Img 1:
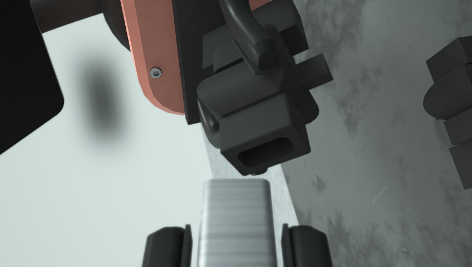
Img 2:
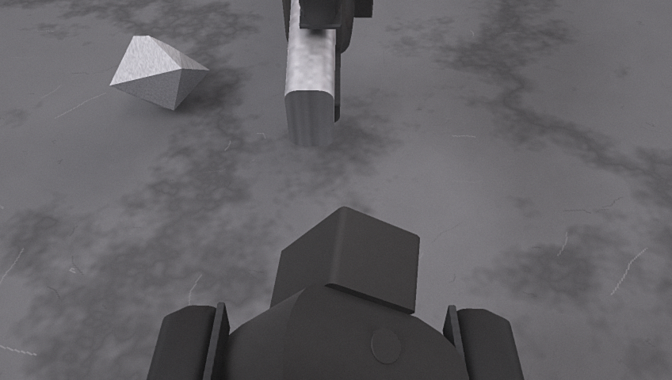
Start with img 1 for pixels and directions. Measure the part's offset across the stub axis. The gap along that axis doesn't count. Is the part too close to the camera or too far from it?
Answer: Too far

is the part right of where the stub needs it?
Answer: yes

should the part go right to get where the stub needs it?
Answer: no

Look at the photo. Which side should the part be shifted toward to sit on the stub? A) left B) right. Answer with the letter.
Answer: A

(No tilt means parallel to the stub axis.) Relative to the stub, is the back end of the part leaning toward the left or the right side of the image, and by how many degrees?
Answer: Toward the left side, 2 degrees

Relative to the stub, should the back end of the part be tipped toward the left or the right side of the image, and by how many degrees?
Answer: Toward the right side, 2 degrees

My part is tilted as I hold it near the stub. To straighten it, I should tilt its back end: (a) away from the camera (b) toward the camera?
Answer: a

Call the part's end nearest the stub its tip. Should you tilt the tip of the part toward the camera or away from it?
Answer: toward
